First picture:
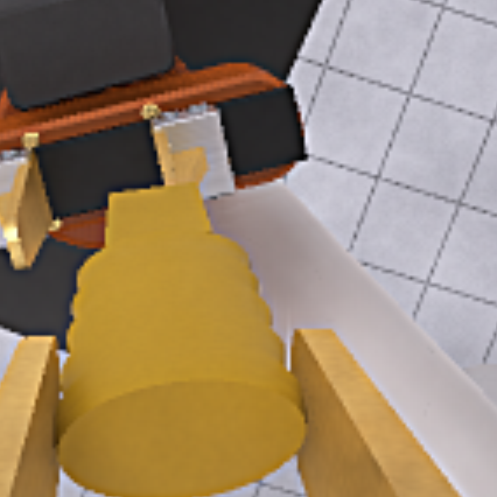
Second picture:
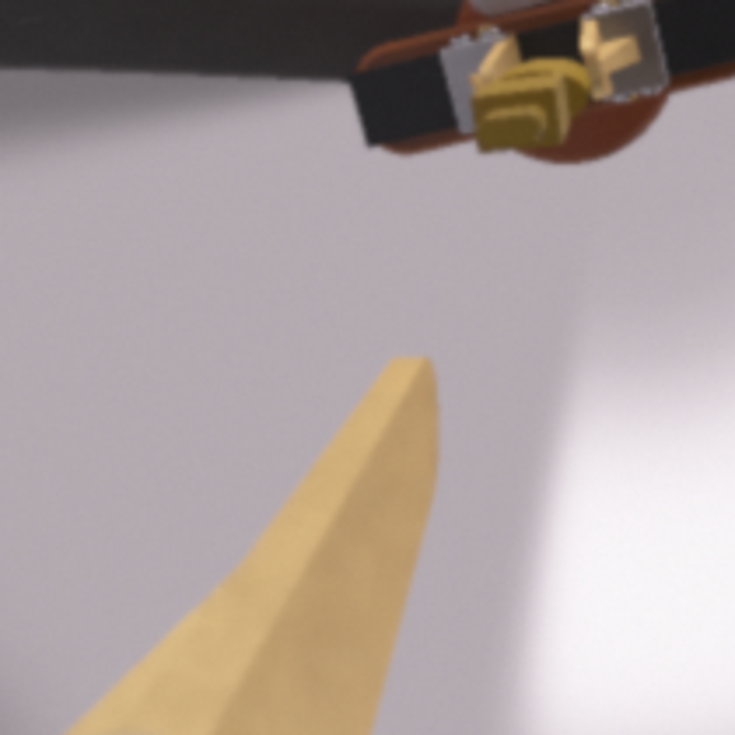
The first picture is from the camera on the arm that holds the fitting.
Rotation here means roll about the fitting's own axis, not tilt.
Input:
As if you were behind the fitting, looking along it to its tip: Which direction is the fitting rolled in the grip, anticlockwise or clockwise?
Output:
anticlockwise

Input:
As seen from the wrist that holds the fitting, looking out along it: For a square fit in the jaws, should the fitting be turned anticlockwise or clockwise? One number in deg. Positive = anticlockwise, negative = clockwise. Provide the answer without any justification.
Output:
-6

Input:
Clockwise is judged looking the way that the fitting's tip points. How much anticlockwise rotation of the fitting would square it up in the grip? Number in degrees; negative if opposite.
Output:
-6
